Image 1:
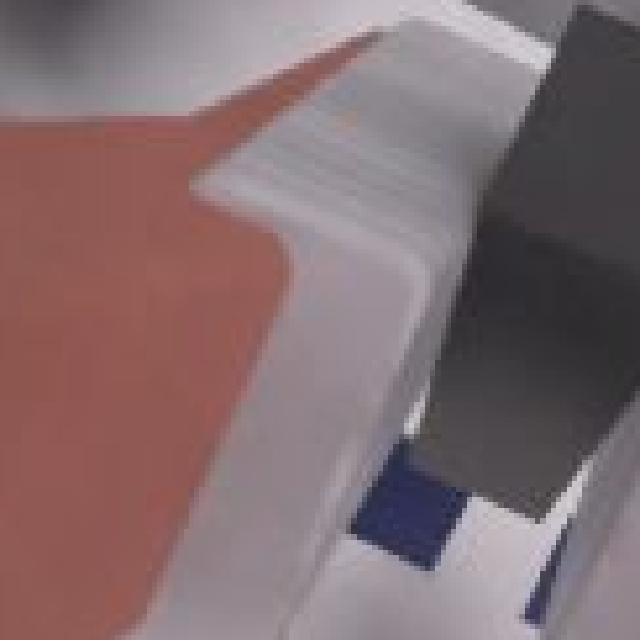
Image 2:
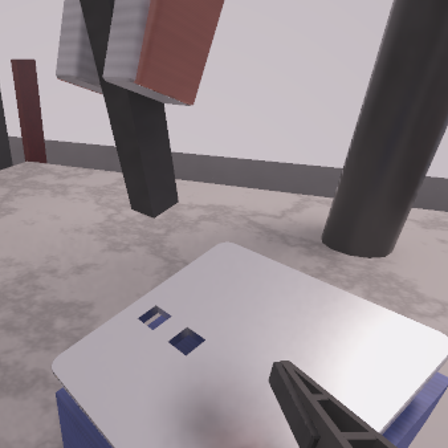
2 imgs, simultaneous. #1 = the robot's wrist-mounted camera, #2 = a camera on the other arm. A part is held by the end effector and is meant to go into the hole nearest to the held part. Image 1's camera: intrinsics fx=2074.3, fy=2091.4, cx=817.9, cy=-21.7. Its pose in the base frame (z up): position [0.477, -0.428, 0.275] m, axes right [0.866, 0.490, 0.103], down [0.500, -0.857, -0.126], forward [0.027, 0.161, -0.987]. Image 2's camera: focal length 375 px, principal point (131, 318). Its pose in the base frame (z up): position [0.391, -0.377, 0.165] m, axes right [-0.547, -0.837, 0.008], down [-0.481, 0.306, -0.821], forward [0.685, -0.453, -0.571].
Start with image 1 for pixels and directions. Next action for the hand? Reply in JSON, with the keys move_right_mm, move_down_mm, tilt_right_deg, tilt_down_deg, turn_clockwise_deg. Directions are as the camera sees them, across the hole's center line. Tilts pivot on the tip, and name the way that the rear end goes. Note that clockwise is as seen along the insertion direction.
{"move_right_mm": -4.1, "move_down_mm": -3.3, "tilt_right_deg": 0, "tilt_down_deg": 0, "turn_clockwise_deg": 3}

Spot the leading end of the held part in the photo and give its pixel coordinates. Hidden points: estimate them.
(503, 427)

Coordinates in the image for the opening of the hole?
(407, 497)

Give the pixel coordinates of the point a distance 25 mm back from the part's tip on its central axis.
(542, 348)

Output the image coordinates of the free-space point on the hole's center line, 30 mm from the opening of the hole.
(425, 439)

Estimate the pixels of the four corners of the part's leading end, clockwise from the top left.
(468, 332), (598, 390), (539, 524), (406, 465)

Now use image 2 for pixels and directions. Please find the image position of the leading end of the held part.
(154, 206)

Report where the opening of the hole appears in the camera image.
(186, 340)

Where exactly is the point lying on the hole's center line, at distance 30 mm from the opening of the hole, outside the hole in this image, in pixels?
(175, 280)

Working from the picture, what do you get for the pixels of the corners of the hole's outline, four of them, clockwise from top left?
(167, 341), (187, 326), (206, 339), (186, 356)

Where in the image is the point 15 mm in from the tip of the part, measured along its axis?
(144, 154)

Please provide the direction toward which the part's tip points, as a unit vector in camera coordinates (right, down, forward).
[0.22, 0.69, 0.69]

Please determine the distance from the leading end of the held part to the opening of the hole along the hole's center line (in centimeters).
5.46

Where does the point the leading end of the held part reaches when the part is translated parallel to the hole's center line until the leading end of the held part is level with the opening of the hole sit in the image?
(180, 332)

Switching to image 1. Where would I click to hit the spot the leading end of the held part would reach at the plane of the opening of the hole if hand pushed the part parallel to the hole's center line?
(450, 535)

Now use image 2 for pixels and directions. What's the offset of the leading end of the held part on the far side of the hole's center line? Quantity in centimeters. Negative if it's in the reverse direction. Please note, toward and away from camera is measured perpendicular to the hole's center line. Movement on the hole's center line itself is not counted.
0.49

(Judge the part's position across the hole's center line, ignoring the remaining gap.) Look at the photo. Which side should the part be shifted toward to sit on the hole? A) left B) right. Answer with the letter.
B

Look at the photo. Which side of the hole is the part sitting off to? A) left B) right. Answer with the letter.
A
